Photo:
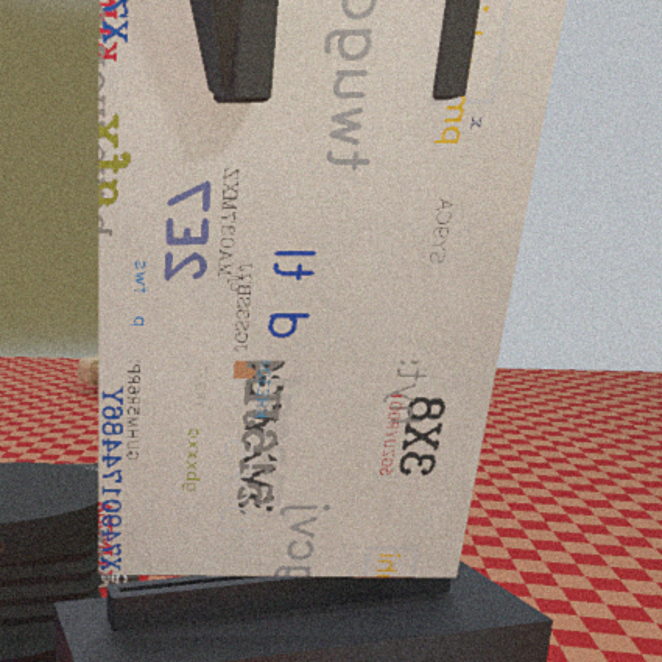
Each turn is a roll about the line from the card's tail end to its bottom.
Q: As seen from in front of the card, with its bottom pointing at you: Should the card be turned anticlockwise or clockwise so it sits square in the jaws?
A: Clockwise
